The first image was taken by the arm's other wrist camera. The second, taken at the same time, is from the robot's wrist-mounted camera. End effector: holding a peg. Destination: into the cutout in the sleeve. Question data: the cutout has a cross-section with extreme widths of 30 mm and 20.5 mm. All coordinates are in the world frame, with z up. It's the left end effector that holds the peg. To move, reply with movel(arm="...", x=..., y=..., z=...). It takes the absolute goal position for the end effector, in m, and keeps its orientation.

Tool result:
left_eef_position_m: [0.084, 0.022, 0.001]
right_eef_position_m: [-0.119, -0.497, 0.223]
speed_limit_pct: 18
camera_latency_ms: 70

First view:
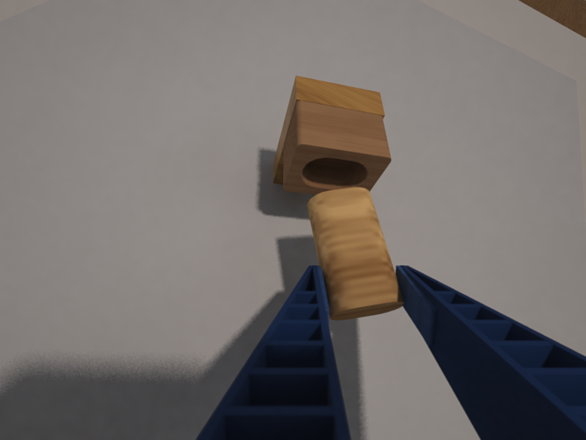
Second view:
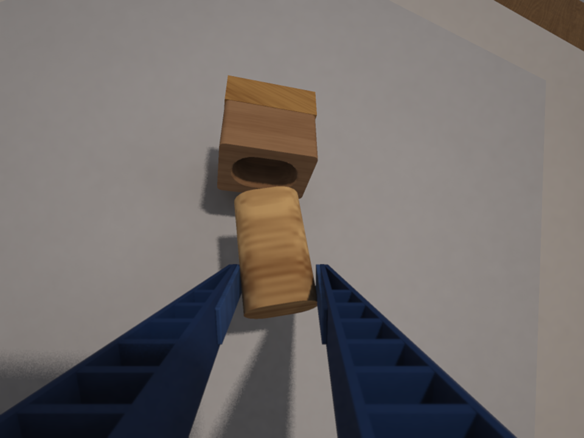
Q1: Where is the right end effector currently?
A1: [-0.119, -0.497, 0.223]
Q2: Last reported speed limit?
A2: 18%
